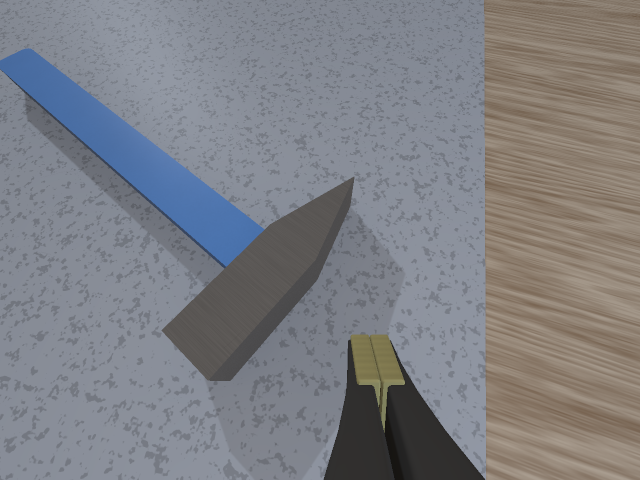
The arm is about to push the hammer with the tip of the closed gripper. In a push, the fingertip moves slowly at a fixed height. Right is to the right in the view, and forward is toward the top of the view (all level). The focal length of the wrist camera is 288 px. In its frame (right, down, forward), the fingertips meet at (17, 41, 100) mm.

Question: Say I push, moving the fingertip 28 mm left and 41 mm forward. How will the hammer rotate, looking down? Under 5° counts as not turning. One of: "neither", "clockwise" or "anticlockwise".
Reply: anticlockwise

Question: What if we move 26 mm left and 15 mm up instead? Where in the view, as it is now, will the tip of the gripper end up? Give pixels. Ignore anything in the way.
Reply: (288, 356)
